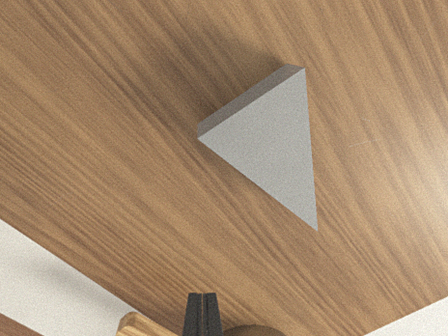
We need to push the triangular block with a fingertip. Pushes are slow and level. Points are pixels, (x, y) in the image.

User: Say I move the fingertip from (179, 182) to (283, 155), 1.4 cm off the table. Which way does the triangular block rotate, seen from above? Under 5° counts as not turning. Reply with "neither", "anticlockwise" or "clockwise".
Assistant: anticlockwise
